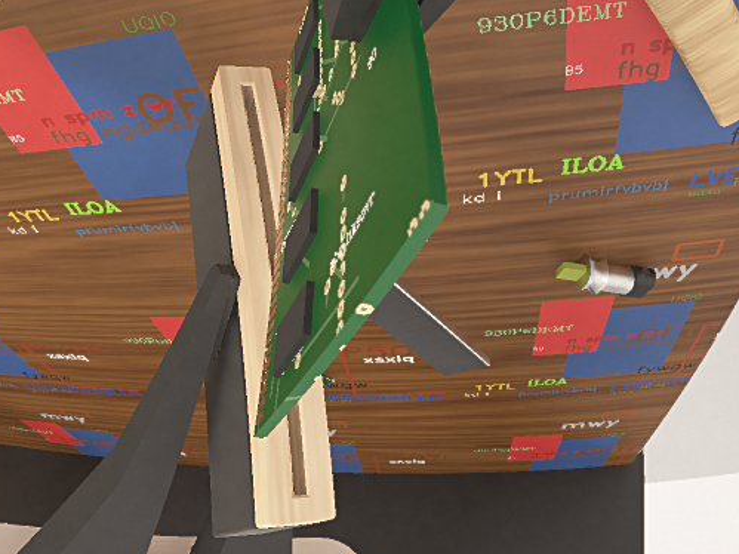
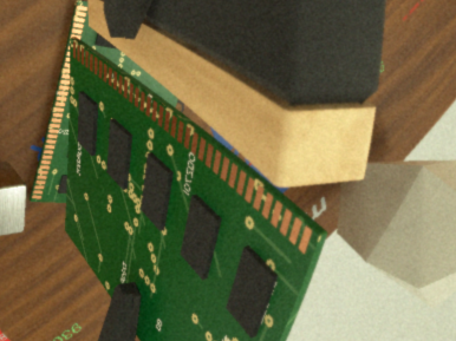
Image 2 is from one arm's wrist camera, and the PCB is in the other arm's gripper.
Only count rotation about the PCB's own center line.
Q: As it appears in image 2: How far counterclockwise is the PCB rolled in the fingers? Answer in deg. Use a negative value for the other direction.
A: 15
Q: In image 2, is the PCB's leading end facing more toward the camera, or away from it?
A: toward
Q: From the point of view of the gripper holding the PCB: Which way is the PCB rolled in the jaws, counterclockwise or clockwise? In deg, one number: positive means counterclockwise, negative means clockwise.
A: -15
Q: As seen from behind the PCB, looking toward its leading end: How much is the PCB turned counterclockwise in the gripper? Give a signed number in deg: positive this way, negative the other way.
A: -15
